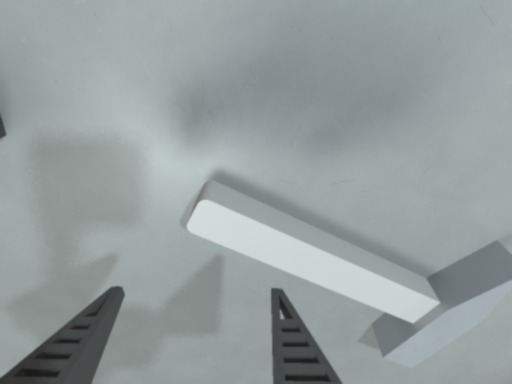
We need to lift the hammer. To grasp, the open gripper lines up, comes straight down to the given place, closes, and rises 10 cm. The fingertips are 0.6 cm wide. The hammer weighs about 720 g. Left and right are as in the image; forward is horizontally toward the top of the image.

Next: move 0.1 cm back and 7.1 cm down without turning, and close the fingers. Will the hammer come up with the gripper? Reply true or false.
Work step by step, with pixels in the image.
Open fingertips: (167, 201) and (268, 202)
Their height above the table: 0.7 cm
Way in: clear.
The fingers overlap it by 1.5 cm from their tips.
They meet a corner or a slope.
That's too steep for friction to hold.
Answer: false

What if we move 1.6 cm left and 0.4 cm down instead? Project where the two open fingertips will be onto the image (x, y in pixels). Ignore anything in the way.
(90, 283) and (233, 284)

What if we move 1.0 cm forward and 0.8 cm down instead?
(125, 261) and (271, 262)
